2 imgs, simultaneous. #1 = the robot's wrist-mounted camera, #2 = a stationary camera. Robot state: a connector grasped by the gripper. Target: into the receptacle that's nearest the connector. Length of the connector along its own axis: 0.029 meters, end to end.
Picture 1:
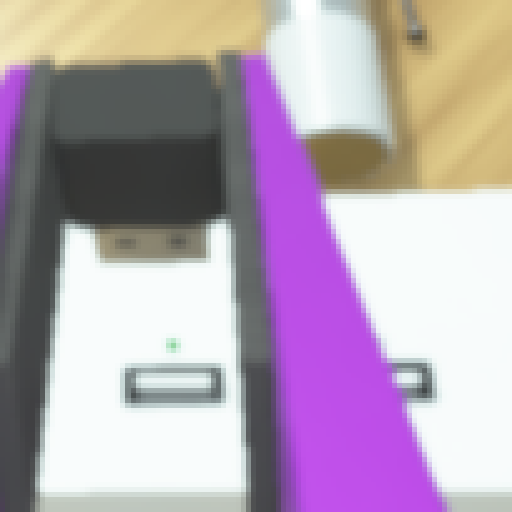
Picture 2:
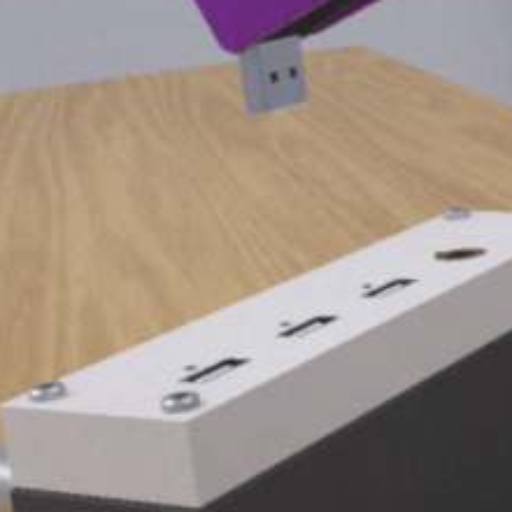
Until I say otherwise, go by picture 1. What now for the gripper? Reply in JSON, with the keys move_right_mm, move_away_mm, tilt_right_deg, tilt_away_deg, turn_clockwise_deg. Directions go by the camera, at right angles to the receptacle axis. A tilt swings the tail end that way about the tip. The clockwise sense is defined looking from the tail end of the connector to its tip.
{"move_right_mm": 0.0, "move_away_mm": 0.0, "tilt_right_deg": 0, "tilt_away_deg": 0, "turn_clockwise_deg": 0}
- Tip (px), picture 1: [154, 246]
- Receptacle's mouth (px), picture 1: [173, 385]
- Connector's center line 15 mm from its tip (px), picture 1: [144, 177]
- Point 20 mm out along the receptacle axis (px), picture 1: [164, 320]
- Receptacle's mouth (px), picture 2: [308, 326]
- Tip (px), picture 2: [277, 108]
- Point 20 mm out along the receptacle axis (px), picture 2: [293, 216]
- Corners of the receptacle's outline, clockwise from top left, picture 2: [276, 335], [318, 316], [340, 317], [298, 337]
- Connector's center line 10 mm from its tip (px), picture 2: [269, 50]
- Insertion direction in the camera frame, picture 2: [0.11, 0.97, 0.21]
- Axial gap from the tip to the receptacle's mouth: 39.1 mm
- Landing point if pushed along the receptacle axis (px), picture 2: [308, 326]
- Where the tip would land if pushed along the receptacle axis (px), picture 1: [173, 385]

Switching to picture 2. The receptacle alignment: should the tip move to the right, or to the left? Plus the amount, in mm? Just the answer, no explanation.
0.0 mm
